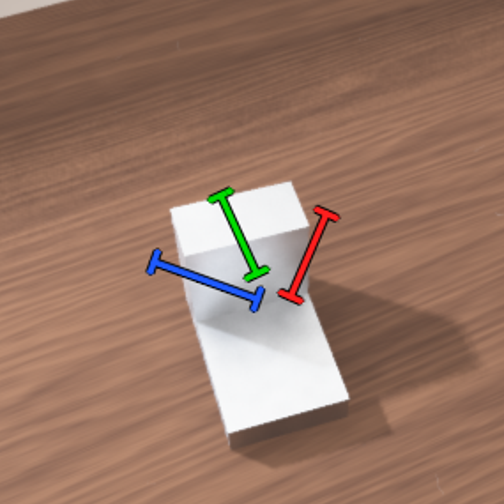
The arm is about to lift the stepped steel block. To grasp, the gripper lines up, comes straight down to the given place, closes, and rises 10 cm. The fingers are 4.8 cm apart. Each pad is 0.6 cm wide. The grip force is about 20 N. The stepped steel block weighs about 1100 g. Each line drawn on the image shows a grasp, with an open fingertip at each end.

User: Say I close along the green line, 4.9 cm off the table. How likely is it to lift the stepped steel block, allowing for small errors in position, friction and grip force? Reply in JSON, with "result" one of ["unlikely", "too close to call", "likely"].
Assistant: {"result": "likely"}
